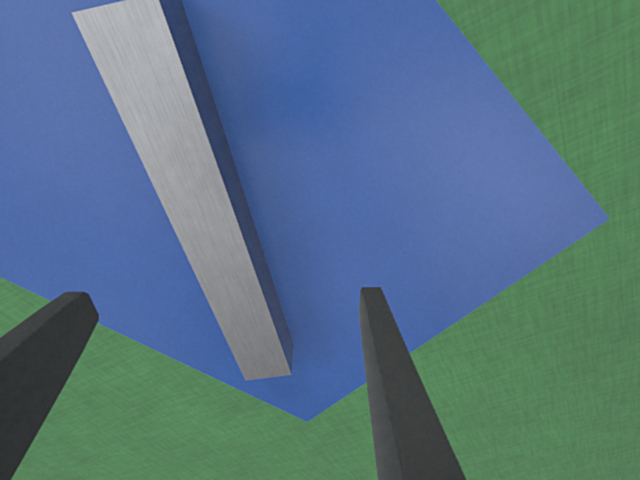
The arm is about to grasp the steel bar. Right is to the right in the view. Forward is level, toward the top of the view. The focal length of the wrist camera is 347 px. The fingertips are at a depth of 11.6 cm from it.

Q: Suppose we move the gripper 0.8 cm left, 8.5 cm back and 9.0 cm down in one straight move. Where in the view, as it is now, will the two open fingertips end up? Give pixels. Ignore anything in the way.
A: (196, 305) and (326, 303)

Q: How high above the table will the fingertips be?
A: 2.2 cm

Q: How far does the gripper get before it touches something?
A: All the way
